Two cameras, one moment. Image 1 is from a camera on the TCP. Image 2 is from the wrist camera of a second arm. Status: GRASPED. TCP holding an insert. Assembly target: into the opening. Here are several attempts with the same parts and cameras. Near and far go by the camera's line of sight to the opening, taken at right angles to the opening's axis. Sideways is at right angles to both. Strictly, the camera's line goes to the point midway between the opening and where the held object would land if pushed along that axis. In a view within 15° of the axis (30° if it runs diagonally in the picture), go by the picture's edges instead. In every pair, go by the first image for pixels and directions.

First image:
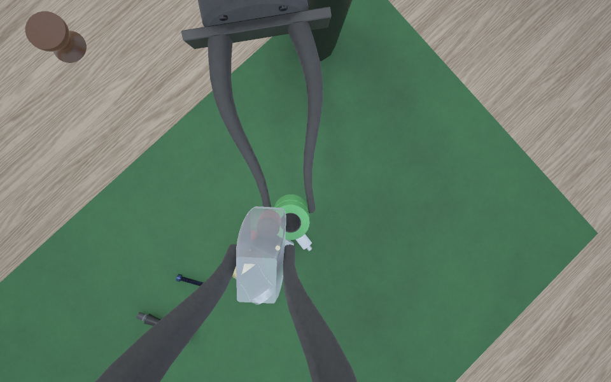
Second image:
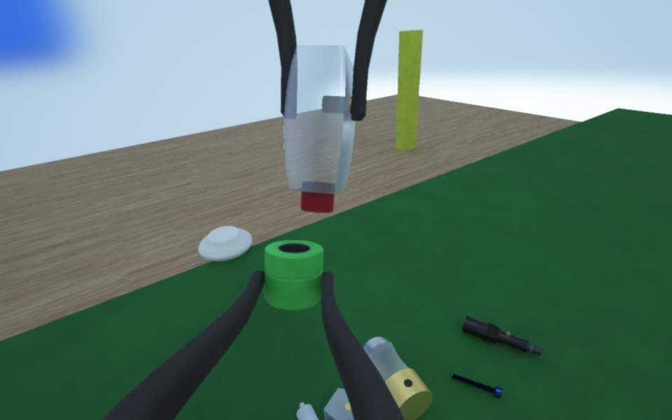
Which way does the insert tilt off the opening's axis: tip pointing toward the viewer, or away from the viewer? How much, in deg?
4° toward

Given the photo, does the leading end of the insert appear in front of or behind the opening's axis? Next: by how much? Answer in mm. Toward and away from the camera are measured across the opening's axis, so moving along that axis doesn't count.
8.9 mm in front
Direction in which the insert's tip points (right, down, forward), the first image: [-0.01, -0.36, 0.93]

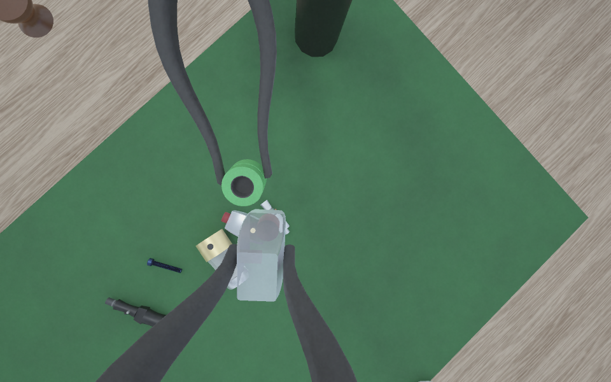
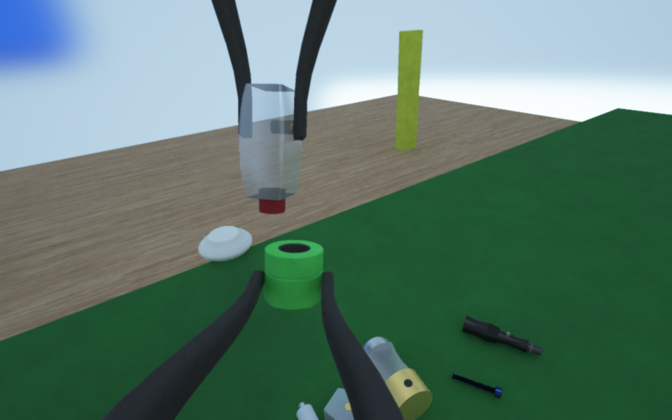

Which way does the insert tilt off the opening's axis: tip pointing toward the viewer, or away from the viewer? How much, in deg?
0°

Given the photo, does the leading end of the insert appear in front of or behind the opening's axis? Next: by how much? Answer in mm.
11.6 mm behind
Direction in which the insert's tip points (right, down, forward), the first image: [-0.02, -0.30, 0.96]

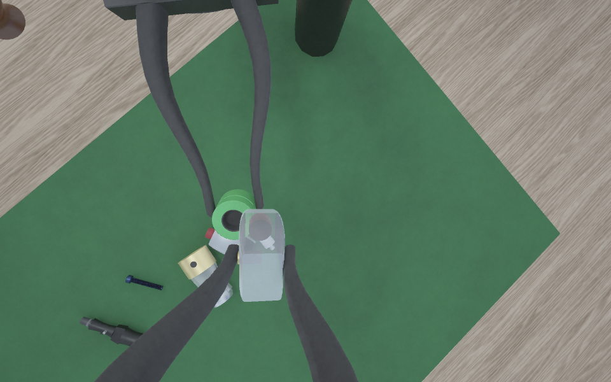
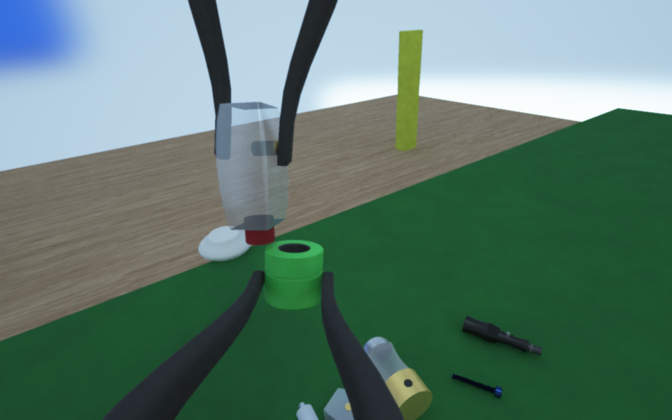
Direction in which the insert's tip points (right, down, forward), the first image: [-0.15, -0.31, 0.94]

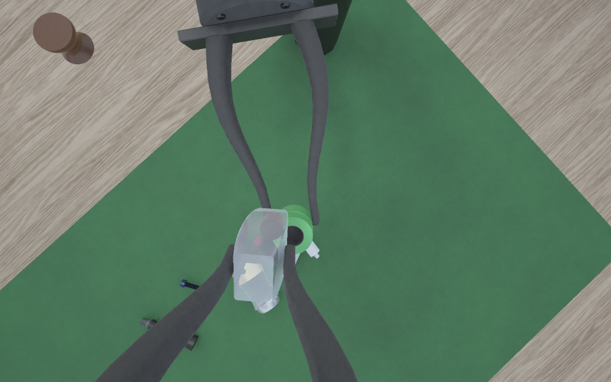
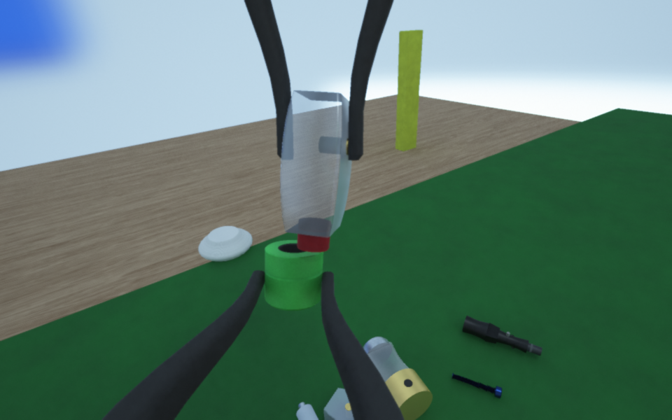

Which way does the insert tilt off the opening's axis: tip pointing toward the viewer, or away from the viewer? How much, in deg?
2° toward

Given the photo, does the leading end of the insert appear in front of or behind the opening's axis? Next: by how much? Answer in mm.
9.1 mm in front
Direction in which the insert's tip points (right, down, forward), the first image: [0.05, -0.32, 0.95]

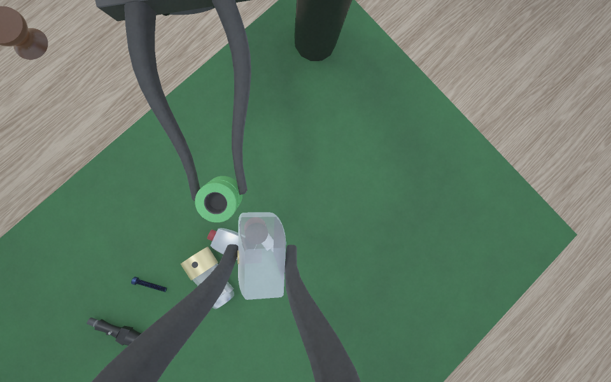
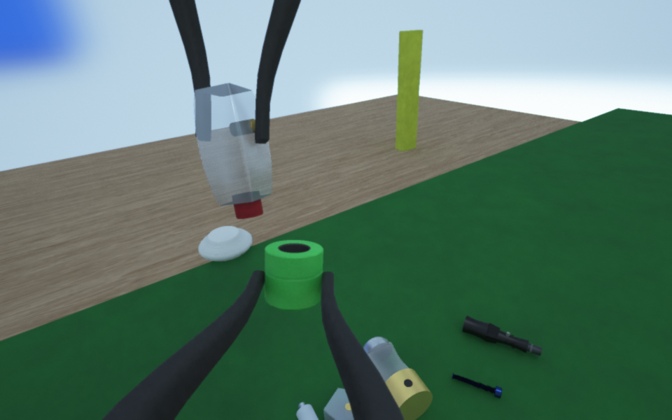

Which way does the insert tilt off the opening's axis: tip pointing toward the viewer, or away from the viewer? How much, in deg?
6° away
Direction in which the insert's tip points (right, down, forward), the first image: [-0.22, -0.23, 0.95]

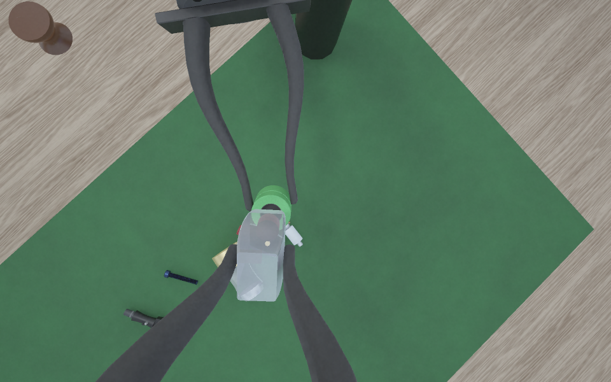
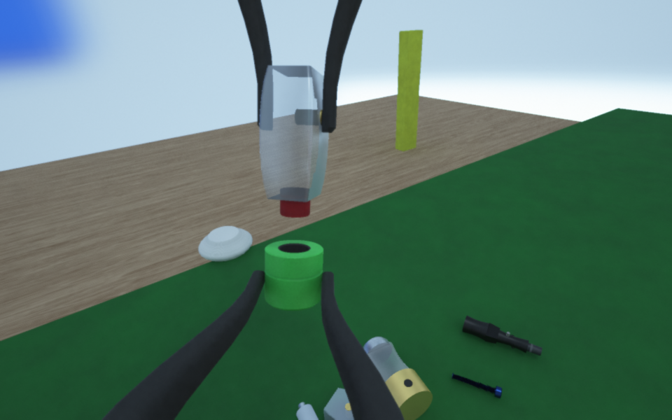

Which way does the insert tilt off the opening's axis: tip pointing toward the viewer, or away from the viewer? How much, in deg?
0°

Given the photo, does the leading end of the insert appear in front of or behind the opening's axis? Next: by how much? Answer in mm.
0.0 mm
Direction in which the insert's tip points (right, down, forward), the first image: [-0.02, -0.30, 0.96]
